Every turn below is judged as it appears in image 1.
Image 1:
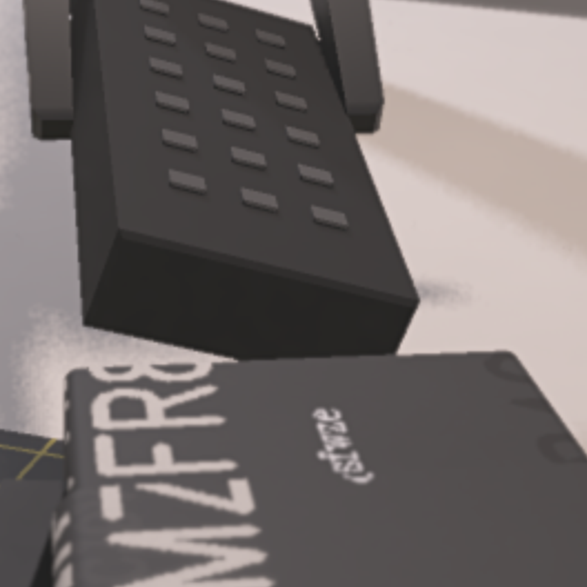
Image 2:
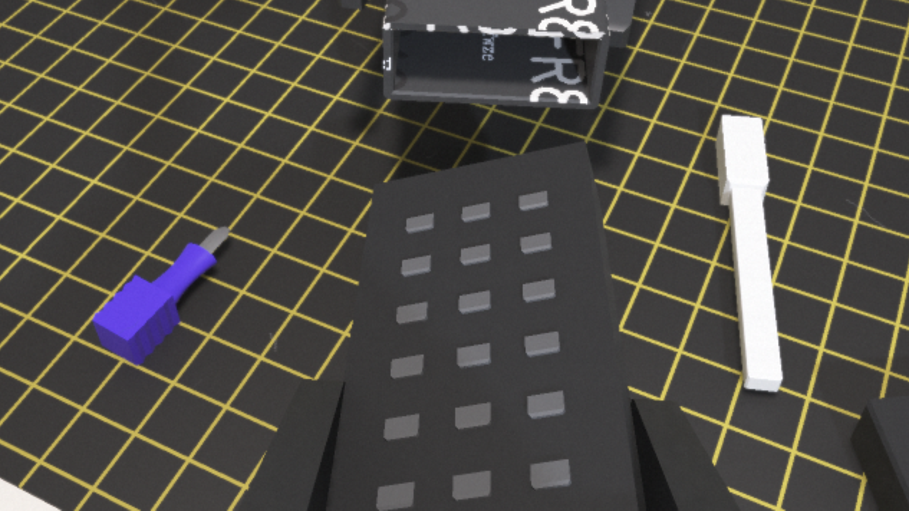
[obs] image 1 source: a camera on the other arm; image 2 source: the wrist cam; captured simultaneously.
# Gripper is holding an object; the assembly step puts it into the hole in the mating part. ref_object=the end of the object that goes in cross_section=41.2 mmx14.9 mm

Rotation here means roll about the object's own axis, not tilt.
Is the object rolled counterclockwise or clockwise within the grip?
Clockwise
